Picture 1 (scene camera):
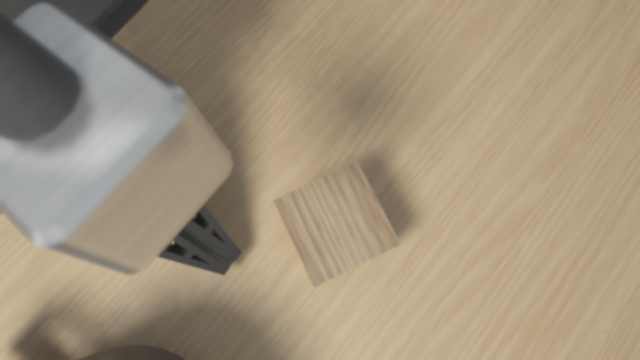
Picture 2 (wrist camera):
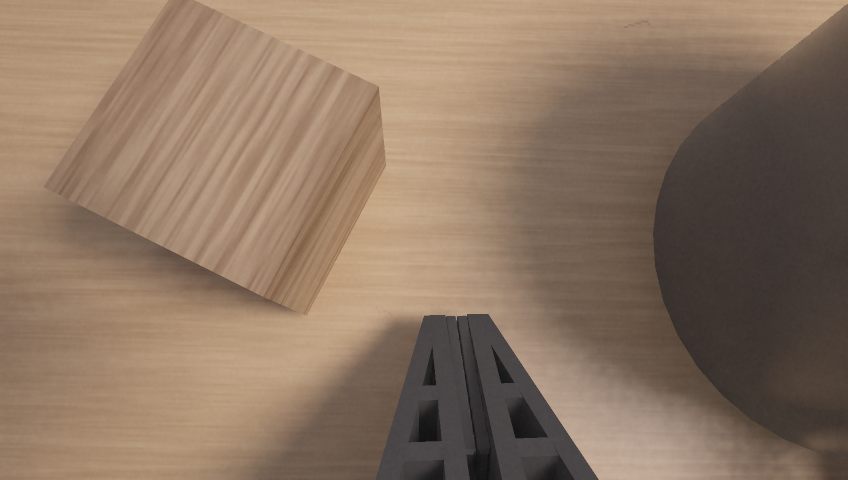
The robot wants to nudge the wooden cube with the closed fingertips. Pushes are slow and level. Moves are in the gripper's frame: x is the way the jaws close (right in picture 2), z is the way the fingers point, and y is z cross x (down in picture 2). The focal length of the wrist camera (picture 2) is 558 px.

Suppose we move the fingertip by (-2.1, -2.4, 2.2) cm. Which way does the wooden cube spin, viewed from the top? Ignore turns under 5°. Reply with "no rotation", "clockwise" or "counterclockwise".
counterclockwise
